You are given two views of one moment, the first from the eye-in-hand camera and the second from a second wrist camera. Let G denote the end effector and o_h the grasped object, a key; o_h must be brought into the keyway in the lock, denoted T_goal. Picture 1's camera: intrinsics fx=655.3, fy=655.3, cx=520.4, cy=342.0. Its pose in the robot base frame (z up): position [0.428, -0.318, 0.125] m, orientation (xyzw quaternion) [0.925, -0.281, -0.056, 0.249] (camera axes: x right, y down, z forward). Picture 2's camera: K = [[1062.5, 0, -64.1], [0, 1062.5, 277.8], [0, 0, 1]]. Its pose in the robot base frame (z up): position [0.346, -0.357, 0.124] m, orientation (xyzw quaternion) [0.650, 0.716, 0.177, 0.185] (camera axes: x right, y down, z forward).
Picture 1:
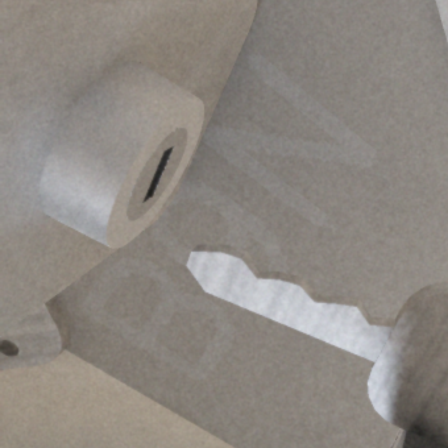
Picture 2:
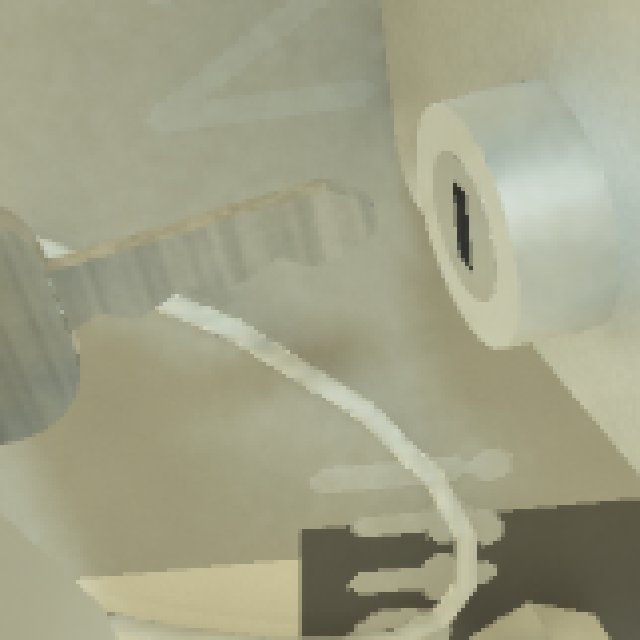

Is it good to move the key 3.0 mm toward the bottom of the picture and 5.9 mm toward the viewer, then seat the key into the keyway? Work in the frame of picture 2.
No. That move goes the wrong way. Swing the key's back end 2 deg toward the top of the picture and 5 deg toward the viewer, pivoting on its tip. Move the key 3.0 mm toward the bottom of the picture and 5.9 mm away from the viewer. Then slide it straight in.
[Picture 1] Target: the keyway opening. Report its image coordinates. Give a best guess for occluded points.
(158, 174)
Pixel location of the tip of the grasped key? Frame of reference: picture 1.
(192, 254)
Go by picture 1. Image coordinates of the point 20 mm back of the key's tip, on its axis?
(345, 320)
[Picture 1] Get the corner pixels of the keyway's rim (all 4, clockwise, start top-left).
(163, 150), (174, 145), (152, 196), (141, 203)
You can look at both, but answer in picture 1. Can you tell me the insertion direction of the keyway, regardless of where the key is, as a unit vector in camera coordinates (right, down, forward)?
[-0.83, -0.48, -0.30]
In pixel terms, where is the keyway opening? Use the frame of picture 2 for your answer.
(463, 226)
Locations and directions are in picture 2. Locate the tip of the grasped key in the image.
(372, 210)
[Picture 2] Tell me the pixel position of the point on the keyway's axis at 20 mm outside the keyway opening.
(221, 284)
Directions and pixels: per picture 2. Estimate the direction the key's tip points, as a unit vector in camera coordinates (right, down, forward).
[0.93, -0.28, -0.25]
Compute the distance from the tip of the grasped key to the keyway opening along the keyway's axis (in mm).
7.8
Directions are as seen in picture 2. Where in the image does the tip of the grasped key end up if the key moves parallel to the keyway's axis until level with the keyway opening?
(476, 184)
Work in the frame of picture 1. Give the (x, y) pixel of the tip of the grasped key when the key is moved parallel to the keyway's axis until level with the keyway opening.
(128, 221)
